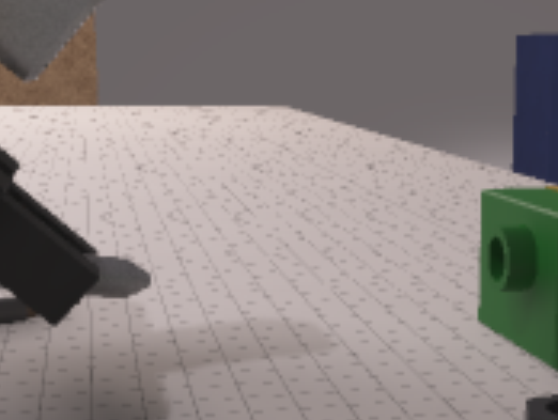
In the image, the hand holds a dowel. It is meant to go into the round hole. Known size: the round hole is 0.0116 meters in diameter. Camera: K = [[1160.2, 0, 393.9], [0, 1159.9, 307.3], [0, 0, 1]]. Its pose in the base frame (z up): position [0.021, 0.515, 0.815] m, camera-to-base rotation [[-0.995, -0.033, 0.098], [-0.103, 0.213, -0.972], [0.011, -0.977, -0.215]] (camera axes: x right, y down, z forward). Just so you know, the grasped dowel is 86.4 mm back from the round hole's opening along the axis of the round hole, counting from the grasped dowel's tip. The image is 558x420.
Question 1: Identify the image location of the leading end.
(150, 280)
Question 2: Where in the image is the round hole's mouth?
(496, 259)
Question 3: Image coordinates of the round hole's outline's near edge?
(504, 258)
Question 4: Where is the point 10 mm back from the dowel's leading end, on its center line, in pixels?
(106, 277)
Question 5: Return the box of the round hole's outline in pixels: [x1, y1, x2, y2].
[488, 236, 504, 281]
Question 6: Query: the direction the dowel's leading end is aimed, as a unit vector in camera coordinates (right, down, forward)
[0.99, 0.08, 0.13]
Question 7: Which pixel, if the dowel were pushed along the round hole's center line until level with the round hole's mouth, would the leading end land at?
(496, 265)
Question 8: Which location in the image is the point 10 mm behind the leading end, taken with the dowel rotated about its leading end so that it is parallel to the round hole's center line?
(106, 282)
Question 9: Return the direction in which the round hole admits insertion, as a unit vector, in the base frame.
[-0.93, -0.38, 0.00]
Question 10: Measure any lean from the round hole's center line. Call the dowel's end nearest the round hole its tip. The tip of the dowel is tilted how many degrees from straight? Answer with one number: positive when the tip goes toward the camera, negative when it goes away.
+9°
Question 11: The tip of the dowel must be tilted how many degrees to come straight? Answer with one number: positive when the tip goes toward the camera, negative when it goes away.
-9°
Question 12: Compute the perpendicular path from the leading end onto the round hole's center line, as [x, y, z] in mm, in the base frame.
[0.0, 0.1, 1.8]
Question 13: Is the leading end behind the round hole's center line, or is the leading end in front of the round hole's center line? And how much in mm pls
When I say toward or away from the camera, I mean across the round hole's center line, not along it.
Hard to tell from this view: probably between 4 mm in front and 6 mm behind. A closer look or another angle would help.
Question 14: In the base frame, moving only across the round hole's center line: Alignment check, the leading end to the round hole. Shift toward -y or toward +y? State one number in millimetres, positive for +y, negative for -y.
0
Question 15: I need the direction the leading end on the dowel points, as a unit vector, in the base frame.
[-0.97, -0.21, -0.09]
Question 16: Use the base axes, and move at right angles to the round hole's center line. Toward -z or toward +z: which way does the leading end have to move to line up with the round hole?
+z
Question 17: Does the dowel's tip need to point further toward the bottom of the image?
No
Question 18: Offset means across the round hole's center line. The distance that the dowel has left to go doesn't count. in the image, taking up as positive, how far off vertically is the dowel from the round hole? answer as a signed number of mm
-2 mm
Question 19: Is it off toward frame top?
No
